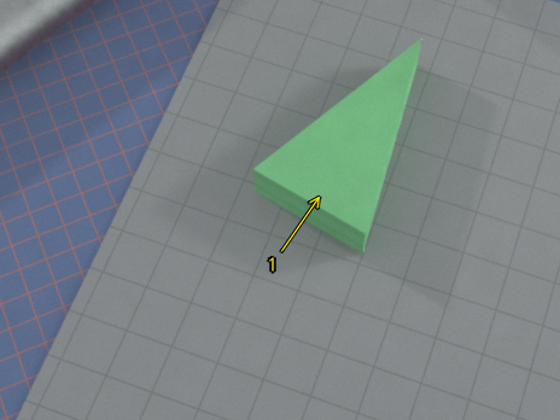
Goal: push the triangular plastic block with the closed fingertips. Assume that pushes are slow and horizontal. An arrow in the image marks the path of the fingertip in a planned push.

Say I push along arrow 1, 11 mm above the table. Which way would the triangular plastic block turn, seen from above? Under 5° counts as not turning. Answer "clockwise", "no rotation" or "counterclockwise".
no rotation
